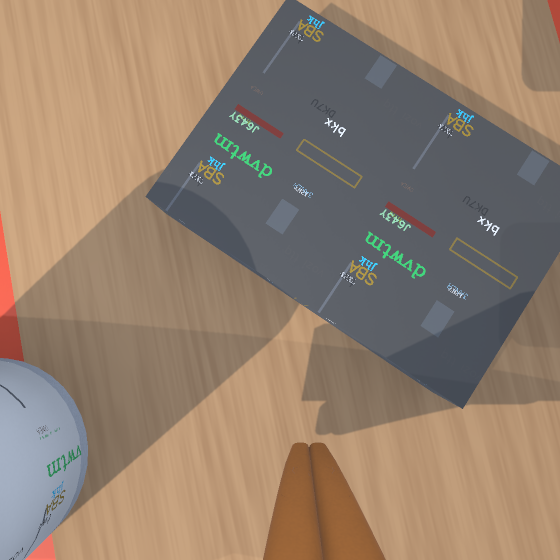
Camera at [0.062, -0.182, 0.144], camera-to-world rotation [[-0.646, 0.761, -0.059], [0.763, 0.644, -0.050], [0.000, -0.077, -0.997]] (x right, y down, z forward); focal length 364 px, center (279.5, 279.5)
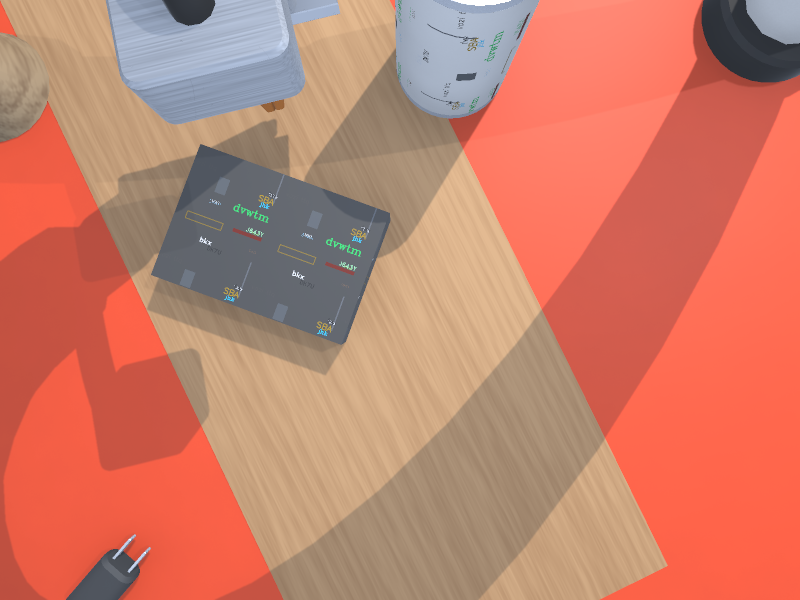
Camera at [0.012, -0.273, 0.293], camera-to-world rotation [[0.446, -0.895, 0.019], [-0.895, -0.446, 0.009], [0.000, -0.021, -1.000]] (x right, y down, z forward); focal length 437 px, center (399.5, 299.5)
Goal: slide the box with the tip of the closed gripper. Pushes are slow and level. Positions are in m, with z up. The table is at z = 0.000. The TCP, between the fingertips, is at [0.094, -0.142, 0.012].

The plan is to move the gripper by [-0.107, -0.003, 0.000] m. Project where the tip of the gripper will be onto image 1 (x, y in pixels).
[489, 216]

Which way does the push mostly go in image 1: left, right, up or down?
up

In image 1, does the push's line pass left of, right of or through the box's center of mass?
Right of it

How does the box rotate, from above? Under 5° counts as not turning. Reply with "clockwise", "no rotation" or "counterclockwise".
counterclockwise
